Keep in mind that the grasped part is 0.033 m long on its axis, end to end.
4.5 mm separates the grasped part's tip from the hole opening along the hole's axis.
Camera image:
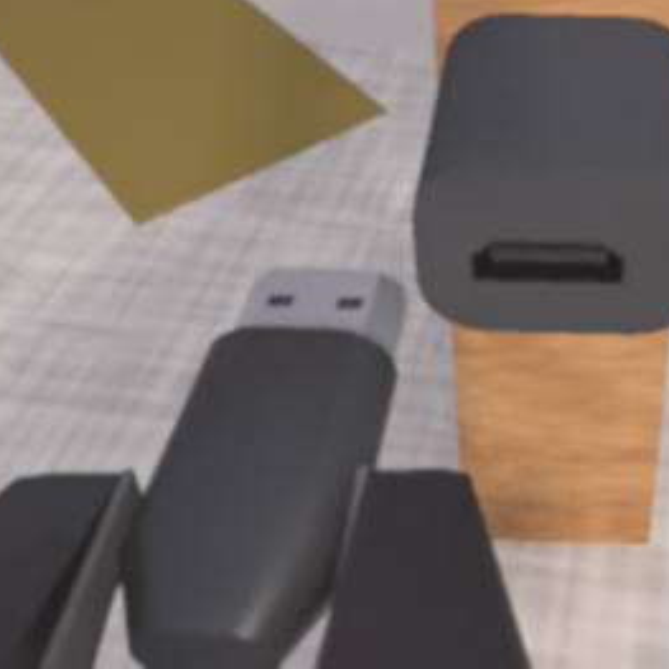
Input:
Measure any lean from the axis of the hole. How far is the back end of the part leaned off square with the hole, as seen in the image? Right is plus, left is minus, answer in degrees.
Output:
-2°

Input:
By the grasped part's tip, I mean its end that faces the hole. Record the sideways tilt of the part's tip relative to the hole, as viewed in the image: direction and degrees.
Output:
Right, 2°
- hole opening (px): (548, 262)
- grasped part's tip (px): (330, 285)
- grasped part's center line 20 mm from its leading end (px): (265, 476)
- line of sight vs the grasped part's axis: 48°
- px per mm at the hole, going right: 10.3
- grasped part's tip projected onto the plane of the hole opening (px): (340, 250)
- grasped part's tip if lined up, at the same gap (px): (546, 297)
